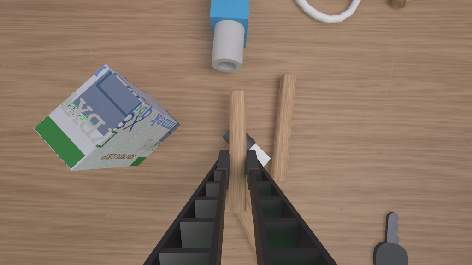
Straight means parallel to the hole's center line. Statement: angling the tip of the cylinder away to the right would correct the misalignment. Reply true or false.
true

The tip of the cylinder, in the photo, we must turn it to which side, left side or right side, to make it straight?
right

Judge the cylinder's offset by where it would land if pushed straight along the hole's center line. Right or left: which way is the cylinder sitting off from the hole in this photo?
right

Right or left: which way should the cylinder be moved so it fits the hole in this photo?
left

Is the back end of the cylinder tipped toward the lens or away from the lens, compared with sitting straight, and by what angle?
Away from the lens, 3°

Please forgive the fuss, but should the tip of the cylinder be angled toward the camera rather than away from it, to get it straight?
No

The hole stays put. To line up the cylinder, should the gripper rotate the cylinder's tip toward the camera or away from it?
Rotate the tip 3° away from the camera.
